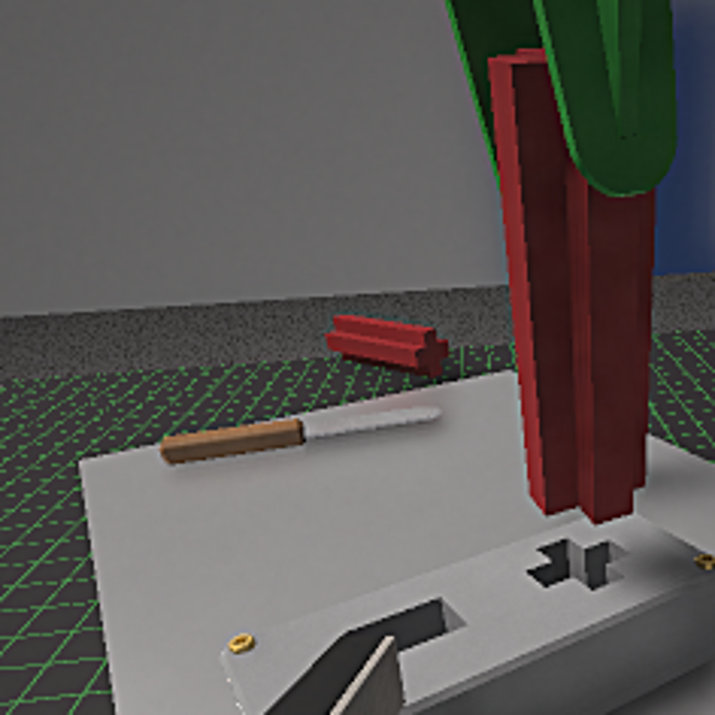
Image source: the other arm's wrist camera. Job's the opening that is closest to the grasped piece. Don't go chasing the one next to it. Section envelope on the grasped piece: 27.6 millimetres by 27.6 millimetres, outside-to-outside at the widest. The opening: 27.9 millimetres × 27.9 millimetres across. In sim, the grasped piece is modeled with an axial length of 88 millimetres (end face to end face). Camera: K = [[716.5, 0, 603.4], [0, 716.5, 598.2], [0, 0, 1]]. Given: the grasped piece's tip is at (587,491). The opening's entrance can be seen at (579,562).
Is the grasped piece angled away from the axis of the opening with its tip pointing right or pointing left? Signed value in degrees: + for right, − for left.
-1

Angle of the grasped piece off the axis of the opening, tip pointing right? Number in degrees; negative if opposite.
-1

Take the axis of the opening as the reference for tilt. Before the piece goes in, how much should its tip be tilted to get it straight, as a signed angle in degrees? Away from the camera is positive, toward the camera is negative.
-9°

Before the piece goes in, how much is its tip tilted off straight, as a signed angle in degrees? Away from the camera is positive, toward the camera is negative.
+9°

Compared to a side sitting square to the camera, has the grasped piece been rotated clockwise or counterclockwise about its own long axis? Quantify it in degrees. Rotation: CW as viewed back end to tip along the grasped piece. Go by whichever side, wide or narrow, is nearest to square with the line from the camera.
counterclockwise, 26 degrees

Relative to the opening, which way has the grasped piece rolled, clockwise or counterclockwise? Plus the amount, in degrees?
clockwise, 8 degrees
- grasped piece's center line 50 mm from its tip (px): (582,286)
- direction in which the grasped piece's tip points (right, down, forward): [0.01, 0.74, 0.68]
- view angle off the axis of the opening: 60 degrees
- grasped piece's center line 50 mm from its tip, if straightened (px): (577,276)
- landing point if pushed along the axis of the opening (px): (591,566)
